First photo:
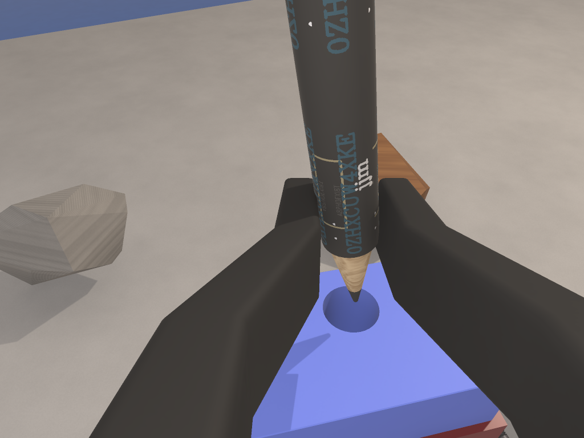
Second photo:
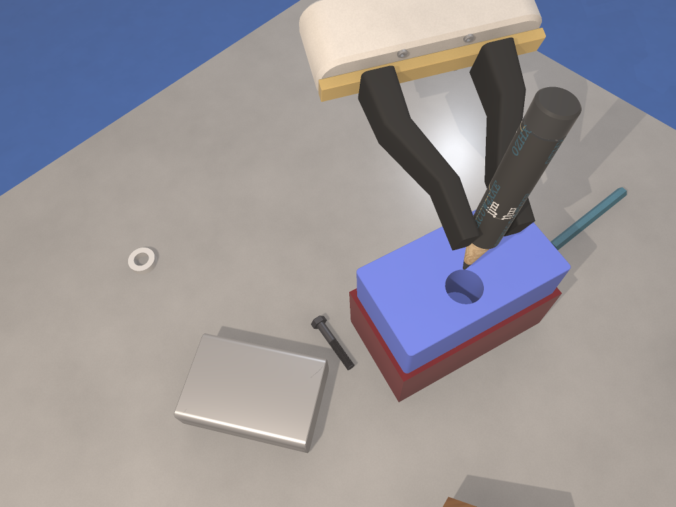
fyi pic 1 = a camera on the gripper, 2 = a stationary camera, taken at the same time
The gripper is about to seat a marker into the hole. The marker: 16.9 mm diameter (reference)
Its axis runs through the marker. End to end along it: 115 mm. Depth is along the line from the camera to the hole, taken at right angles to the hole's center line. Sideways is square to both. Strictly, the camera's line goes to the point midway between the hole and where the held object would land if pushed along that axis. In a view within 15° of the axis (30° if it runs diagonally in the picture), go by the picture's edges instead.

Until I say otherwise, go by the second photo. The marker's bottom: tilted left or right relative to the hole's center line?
left
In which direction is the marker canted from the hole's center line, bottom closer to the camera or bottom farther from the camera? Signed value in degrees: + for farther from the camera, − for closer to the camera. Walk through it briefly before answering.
If it were straight, the marker would be seen about 29° from end-on
It's seen about 36° from end-on
Its back end leans 36 - 29 = 7° farther from the camera, so its bottom points closer to the camera
Answer: -7
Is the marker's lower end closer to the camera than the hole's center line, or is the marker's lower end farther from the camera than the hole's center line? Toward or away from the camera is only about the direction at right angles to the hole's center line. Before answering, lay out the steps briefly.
The second photo: bottom at [464, 268], hole at [464, 286]
The first photo: bottom at [355, 300], hole at [350, 308]
Let g be the gap along the axis, d the offset away from the second photo's camera, and s the offset to the right in the second photo
s ≈ -3.4 mm
In the second photo it looks 9.0 mm out along the axis: 0.46 g + 0.89 d + 0.01 s = 9.0
In the first photo it looks 2.9 mm out along the axis: 0.6 g - 0.71 d + 0.36 s = 2.9
Solving: g = 11.7 mm, d = 4.1 mm
Answer: farther
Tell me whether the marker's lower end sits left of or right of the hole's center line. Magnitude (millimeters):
3.4 mm left
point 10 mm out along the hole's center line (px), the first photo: [353, 291]
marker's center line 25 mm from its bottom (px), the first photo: [351, 251]
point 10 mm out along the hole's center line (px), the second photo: [467, 278]
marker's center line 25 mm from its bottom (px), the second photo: [478, 242]
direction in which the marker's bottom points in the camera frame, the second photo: [-0.10, 0.54, 0.84]
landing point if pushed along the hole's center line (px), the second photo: [460, 278]
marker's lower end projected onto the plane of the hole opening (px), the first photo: [352, 320]
